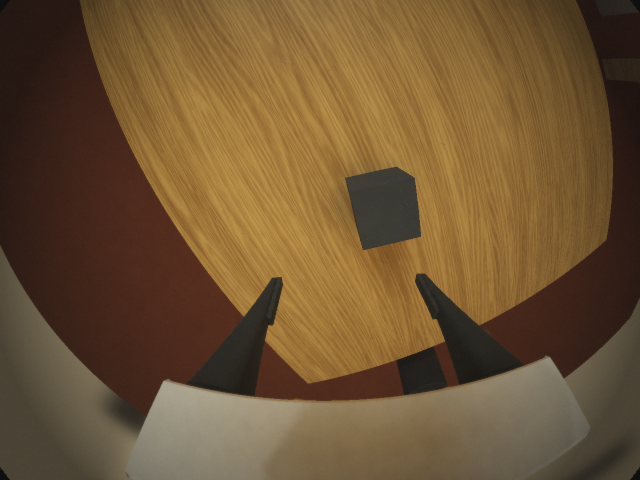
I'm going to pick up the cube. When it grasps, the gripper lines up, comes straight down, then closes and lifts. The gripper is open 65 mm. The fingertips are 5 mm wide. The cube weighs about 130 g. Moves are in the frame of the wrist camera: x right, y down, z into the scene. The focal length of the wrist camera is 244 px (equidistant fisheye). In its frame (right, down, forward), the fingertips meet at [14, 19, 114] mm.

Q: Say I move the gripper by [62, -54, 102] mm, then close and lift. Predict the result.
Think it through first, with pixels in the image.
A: Open fingertips: [368, 201] and [433, 202]
Their height above the table: 19 mm
Way in: a finger hits the cube at [373, 217].
Answer: A finger hits the cube on the way in.
